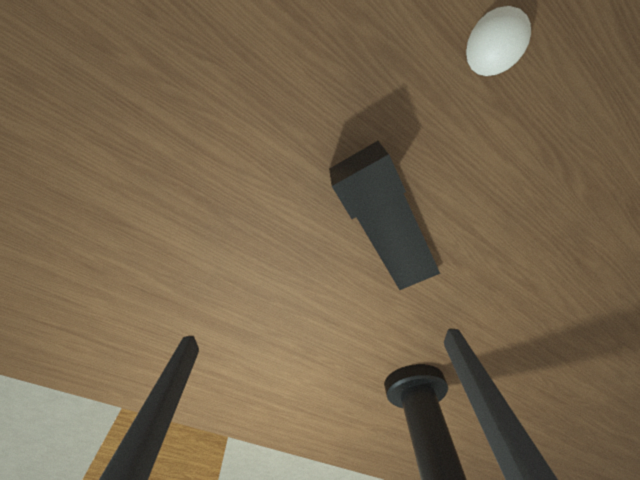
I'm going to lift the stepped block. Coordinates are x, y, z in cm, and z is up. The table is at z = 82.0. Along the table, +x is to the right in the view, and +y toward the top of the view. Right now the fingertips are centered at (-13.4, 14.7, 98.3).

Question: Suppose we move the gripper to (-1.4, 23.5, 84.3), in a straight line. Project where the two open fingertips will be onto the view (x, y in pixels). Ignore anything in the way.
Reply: (422, 73) and (574, 70)

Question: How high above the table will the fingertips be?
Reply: 2.3 cm

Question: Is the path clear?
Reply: Yes
